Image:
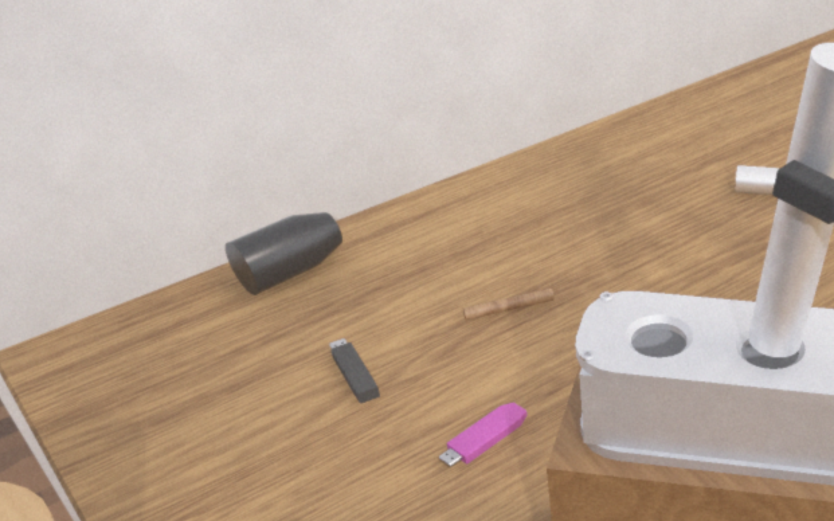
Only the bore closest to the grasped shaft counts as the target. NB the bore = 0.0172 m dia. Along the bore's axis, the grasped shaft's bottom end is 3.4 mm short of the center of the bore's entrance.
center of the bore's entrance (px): (770, 346)
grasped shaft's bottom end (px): (774, 339)
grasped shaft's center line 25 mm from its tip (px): (791, 272)
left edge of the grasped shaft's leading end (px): (748, 334)
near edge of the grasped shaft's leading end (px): (772, 356)
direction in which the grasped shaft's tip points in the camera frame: [-0.09, 0.71, 0.70]
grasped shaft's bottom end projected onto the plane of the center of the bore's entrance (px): (773, 348)
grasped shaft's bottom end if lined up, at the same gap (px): (771, 337)

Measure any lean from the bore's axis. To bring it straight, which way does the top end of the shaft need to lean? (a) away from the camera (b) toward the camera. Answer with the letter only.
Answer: a
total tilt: 6°
